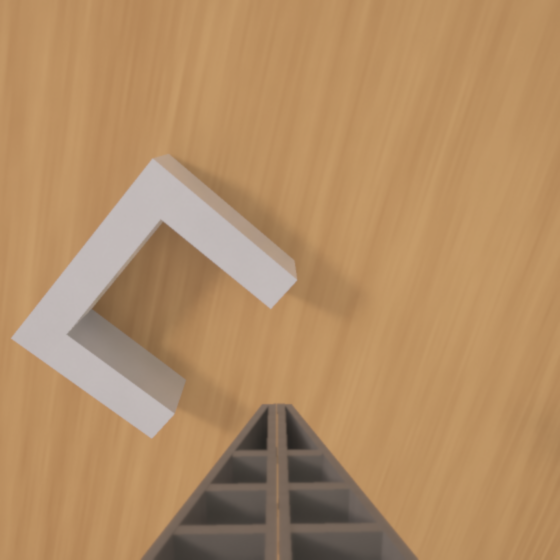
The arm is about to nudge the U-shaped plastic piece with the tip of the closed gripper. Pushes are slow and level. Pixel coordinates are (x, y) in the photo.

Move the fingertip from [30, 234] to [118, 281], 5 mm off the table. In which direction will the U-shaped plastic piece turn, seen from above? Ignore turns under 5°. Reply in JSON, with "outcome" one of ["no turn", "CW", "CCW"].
{"outcome": "CCW"}
